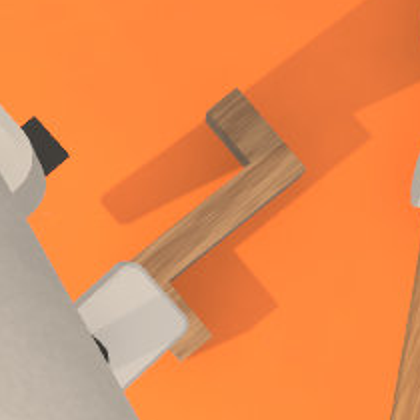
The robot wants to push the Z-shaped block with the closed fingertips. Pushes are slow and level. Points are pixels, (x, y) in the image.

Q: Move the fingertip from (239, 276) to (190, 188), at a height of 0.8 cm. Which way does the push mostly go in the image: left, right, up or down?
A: up

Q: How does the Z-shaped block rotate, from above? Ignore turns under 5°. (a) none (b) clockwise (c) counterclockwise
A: a
